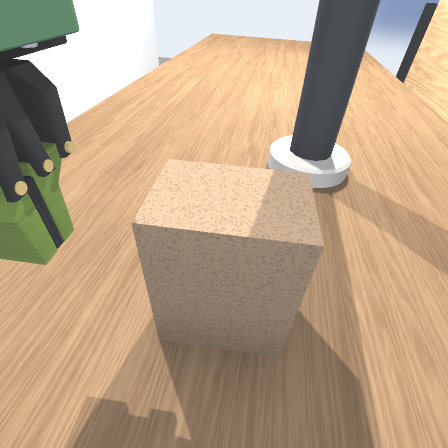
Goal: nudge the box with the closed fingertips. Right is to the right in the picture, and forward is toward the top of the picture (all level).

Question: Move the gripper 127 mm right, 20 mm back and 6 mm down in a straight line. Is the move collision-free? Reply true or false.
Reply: false
